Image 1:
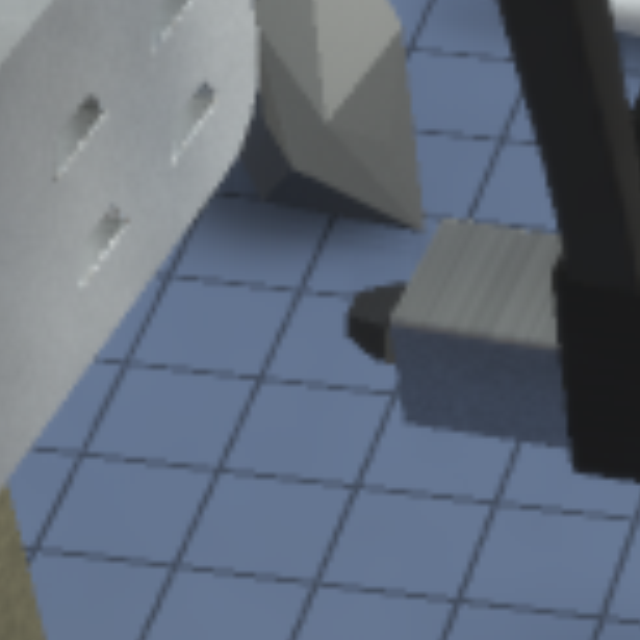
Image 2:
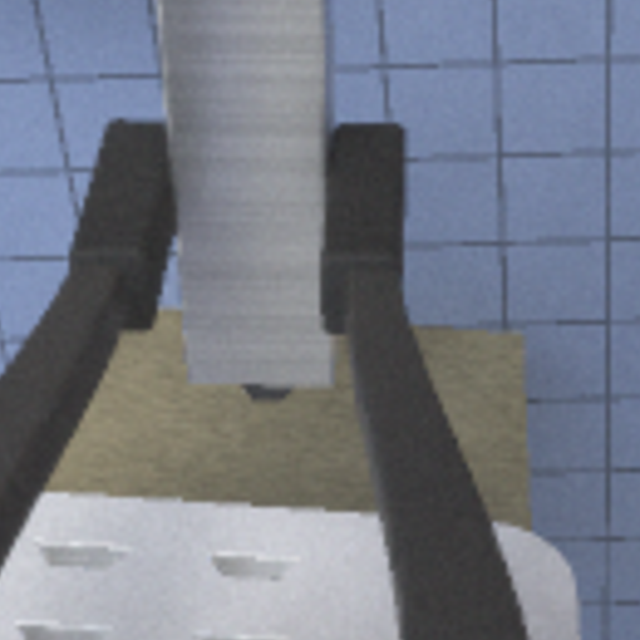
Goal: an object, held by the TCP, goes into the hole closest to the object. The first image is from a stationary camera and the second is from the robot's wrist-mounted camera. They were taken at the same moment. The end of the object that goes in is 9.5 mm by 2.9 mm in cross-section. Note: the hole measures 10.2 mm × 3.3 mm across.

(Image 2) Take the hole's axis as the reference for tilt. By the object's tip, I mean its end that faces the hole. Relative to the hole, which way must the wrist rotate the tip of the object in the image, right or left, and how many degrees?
Left, 4.1 degrees
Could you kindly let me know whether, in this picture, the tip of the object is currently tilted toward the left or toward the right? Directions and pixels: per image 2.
The tip is tilted toward the right.
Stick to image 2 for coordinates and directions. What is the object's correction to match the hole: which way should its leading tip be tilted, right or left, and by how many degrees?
Left, 4.1 degrees
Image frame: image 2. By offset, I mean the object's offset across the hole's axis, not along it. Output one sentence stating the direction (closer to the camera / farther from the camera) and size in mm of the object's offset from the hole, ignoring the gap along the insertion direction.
The object is 1.0 mm farther from the camera.
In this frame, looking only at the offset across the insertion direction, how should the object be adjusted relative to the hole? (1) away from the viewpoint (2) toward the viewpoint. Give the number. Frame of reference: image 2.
2
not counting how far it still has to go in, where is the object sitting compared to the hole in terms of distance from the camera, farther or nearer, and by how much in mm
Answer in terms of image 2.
farther, 1.0 mm
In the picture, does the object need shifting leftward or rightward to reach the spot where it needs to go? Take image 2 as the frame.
It needs shifting leftward.
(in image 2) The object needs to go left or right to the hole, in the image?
Left
